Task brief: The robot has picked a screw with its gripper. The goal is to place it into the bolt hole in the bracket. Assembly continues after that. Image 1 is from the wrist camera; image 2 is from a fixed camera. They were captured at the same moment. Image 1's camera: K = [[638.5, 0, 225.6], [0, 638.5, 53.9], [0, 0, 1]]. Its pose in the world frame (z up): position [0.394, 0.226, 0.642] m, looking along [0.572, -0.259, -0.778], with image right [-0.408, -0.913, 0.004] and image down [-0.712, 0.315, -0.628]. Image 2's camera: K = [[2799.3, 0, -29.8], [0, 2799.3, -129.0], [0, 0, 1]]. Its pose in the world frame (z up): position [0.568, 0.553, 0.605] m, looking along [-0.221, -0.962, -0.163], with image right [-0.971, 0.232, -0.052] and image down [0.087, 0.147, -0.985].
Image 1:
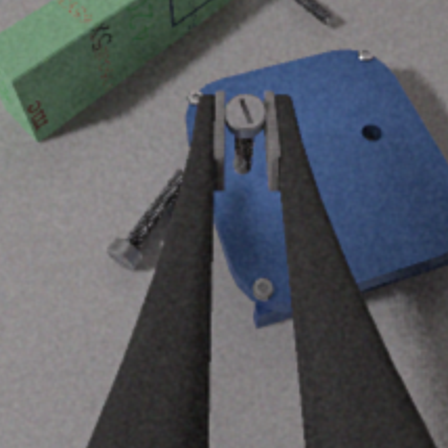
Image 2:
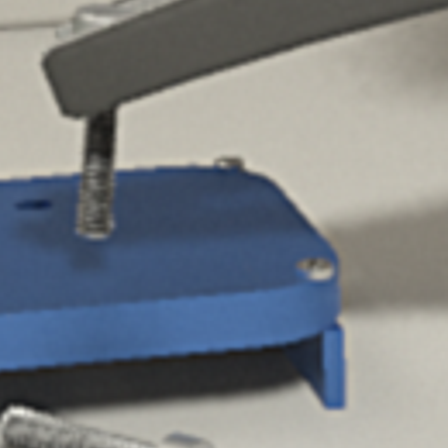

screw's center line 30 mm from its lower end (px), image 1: (245, 115)
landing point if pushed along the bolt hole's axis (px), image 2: (96, 282)
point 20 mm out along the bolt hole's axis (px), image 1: (385, 92)

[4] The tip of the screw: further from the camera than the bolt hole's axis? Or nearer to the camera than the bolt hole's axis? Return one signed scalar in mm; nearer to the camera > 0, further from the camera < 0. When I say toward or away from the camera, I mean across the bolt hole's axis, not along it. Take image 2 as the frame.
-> 40.0

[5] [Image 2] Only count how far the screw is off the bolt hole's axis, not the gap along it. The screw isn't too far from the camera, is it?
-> No, it isn't.
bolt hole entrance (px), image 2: (33, 205)
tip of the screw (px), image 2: (93, 233)
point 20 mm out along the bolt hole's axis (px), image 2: (27, 78)
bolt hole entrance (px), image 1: (371, 132)
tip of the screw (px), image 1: (242, 166)

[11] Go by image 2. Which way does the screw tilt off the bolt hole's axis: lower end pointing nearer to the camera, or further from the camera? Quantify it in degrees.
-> further, 1°

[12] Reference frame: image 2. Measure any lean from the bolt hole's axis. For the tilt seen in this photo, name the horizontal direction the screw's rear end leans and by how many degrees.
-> Right, 6°

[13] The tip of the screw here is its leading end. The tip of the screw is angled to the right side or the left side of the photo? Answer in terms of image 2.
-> It is angled to the left side.
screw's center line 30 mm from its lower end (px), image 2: (107, 25)
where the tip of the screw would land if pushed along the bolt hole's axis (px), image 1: (242, 179)
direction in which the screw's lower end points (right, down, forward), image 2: [-0.05, 0.98, 0.19]

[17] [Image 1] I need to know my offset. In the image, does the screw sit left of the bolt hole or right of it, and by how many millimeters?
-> Left of it, 32.9 mm

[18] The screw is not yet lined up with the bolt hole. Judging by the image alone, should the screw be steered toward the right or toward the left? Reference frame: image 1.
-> Toward the right

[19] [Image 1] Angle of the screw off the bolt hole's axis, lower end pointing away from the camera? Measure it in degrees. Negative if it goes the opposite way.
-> 6

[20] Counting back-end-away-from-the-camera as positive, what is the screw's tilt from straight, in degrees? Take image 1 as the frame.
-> -6 degrees
